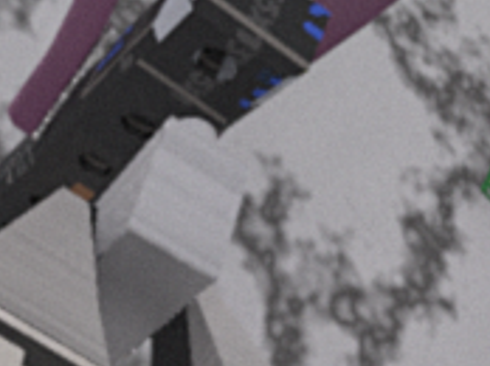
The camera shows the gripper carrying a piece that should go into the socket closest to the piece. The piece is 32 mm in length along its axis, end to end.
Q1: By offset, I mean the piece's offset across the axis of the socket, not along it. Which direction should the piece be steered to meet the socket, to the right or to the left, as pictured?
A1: It should be steered to the left.

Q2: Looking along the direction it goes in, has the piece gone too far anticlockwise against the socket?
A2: Yes

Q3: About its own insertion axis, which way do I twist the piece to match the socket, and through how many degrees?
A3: Clockwise, through 4 degrees.

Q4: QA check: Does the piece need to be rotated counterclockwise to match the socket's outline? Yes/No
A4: No

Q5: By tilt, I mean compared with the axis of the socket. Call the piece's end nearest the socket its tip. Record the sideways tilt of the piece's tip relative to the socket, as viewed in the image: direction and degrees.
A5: Left, 3°

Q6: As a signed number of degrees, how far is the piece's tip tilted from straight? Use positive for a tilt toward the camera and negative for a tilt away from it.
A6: -12°

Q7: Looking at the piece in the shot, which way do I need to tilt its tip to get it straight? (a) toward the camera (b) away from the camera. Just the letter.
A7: a

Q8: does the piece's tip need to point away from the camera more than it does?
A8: no
